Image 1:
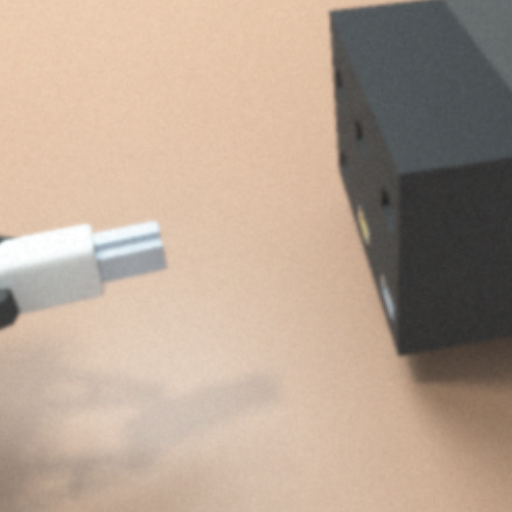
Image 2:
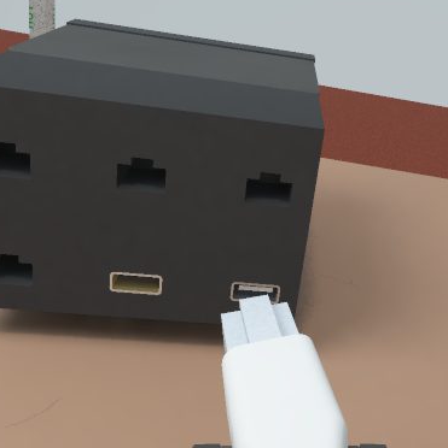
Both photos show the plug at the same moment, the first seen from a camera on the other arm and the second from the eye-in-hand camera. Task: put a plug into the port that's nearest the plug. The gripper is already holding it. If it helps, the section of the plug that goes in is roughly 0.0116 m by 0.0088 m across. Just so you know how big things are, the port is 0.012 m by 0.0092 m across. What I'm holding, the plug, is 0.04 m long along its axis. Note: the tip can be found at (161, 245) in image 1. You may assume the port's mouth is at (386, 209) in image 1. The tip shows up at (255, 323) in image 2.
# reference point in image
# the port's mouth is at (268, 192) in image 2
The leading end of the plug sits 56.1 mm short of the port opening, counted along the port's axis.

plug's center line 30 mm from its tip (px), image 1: (30, 274)
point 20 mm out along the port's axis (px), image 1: (308, 222)
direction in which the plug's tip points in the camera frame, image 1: [0.93, -0.21, 0.31]
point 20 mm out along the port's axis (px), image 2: (265, 227)
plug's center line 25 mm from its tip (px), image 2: (281, 421)
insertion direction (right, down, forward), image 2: [-0.12, -0.35, 0.93]
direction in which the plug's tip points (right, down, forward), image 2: [-0.31, -0.30, 0.90]
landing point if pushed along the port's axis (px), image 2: (266, 194)
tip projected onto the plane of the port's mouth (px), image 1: (386, 210)

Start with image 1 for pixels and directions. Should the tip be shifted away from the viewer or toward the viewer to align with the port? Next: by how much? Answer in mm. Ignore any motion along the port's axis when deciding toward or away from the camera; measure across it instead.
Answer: toward, 1 mm

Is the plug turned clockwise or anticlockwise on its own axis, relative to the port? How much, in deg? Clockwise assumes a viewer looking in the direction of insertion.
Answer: anticlockwise, 10.0 degrees

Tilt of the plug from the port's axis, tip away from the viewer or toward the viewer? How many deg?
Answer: away, 11.2 degrees

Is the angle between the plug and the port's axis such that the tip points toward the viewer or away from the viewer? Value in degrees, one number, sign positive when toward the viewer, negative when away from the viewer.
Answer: -11.2
